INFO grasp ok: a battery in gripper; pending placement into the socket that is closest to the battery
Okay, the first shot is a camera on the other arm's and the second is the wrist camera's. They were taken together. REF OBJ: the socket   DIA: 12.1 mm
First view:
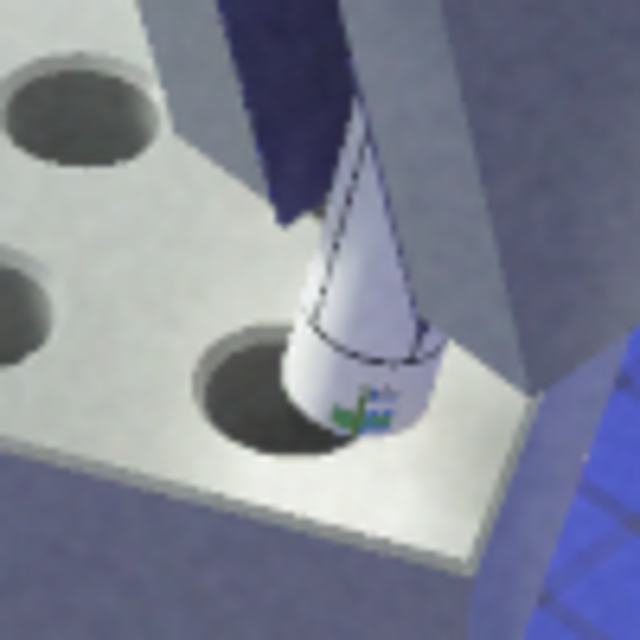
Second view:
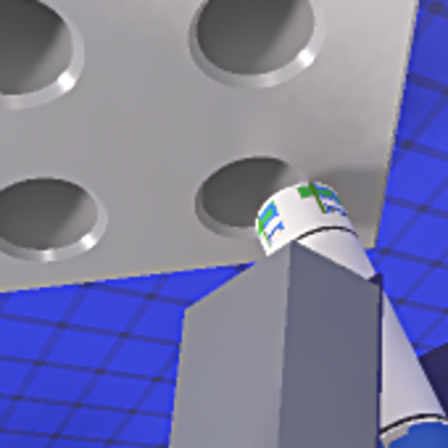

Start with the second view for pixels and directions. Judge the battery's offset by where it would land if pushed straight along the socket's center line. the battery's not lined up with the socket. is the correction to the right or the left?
to the left
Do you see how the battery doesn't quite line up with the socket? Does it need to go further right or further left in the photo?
It needs to go further left.
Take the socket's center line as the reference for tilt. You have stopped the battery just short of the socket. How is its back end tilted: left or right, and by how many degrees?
Right, 8°
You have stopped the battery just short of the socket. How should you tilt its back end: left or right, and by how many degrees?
Left, 8°
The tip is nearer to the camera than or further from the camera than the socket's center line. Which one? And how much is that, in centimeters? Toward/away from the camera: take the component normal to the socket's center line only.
0.15 cm further
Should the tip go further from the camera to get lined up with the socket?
No
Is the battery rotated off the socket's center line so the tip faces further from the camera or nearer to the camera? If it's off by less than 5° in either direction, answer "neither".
neither
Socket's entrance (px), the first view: [290, 388]
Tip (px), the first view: [355, 387]
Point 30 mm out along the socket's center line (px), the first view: [320, 56]
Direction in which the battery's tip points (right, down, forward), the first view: [-0.18, 0.77, 0.61]
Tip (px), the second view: [296, 212]
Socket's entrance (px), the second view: [253, 199]
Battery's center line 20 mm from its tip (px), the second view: [356, 342]
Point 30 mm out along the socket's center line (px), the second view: [305, 410]
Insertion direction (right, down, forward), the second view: [-0.24, -0.83, 0.50]
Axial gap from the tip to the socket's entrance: 0.23 cm
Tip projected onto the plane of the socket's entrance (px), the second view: [292, 198]
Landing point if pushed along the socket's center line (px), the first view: [353, 410]
